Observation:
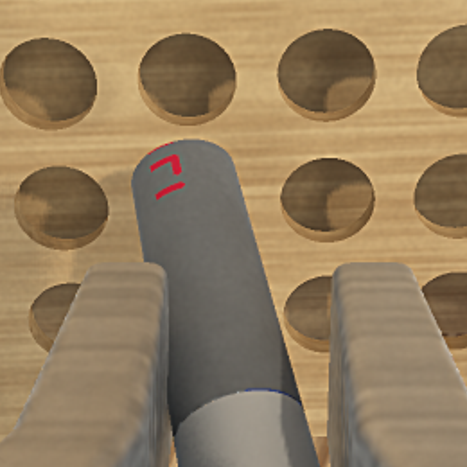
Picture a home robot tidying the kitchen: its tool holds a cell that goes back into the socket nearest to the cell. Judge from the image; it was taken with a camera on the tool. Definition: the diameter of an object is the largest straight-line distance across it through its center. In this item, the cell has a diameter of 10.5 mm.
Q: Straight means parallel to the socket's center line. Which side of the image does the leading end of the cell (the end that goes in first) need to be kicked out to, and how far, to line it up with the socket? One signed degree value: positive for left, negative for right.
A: -14.5°

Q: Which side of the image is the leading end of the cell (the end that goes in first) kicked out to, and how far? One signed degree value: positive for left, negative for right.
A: 14.5°

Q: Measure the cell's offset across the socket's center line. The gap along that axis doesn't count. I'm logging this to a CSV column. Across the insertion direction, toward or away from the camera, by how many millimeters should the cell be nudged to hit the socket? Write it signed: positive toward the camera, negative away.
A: 5

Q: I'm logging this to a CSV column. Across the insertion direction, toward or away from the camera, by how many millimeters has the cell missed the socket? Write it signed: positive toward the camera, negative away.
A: -5

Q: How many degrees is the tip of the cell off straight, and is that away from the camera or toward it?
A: 16.1°, toward the camera

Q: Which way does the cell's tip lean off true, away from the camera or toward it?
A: Toward

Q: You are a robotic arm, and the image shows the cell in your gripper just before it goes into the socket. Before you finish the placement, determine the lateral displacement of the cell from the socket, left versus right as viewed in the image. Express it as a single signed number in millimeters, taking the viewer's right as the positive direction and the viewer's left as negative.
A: +1 mm

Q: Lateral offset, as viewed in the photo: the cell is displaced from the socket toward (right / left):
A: Right

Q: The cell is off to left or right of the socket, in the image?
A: Right
